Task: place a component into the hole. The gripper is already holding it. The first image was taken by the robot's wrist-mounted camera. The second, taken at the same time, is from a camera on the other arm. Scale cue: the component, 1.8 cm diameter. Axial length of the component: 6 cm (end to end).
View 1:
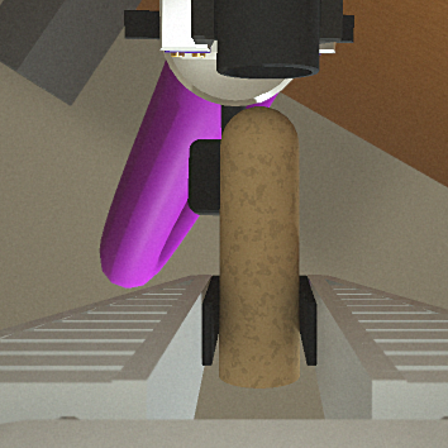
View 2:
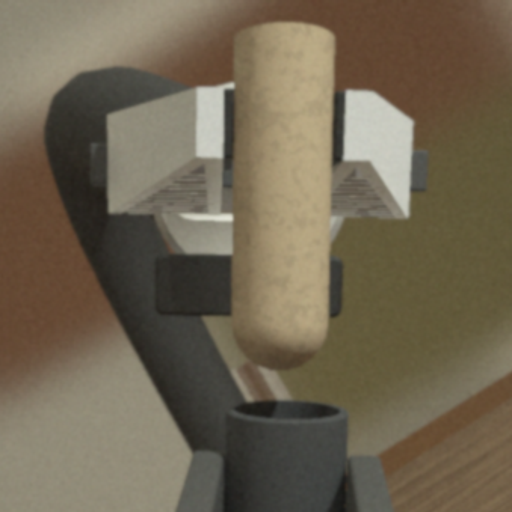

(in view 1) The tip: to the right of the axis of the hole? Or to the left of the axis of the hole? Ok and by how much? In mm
1.8 mm left
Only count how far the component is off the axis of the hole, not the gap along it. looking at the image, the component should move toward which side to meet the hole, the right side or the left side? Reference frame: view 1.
the right side
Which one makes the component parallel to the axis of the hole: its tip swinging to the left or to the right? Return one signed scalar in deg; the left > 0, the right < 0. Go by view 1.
0
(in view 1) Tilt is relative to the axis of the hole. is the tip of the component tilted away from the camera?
yes
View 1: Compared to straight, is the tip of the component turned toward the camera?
No
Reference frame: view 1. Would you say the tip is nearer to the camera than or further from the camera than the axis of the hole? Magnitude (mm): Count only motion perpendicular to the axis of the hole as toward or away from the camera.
0.9 mm further
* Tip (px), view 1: (259, 107)
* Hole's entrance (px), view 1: (268, 72)
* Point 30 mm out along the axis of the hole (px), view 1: (267, 204)
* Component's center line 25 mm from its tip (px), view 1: (259, 217)
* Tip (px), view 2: (278, 369)
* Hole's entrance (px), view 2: (287, 409)
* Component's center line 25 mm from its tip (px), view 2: (281, 235)
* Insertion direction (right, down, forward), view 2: [-0.01, 0.99, 0.14]
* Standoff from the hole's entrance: 7.8 mm
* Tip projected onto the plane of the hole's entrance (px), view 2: (277, 410)
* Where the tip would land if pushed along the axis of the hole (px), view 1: (260, 73)
